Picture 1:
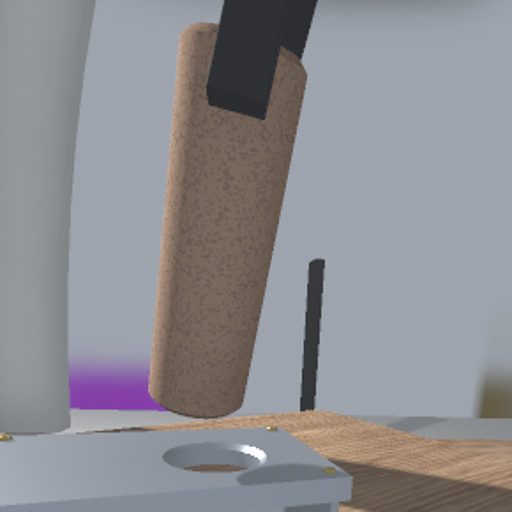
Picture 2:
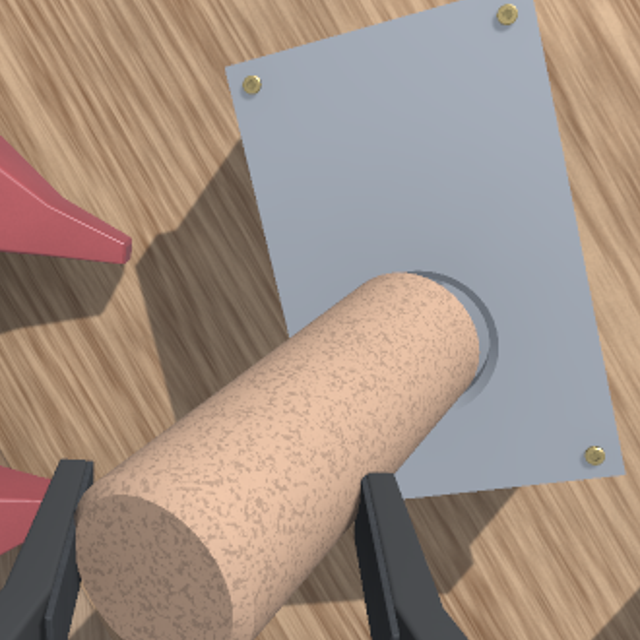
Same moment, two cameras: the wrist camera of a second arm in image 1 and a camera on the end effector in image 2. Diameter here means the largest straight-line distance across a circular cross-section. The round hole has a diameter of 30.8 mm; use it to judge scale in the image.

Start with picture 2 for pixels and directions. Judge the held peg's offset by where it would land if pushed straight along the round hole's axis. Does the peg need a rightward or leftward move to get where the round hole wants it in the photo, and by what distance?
Rightward, 2.2 mm
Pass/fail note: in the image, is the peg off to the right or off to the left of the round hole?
Off to the left
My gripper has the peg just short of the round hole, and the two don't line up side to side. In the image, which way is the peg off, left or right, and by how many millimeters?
Left, 2.2 mm
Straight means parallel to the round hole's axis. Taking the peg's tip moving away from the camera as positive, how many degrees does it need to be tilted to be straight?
12°
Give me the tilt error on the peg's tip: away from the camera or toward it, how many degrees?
Toward the camera, 12°
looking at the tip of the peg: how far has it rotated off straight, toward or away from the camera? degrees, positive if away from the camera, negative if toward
-12°
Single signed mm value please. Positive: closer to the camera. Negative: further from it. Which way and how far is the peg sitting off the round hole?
6.3
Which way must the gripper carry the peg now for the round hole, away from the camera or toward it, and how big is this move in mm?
Away from the camera, 6.3 mm.
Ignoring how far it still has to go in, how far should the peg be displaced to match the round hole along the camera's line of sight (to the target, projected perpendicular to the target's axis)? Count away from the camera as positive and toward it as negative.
+6.3 mm
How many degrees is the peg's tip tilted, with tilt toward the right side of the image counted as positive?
13°
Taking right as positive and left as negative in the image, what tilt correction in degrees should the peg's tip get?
-13°
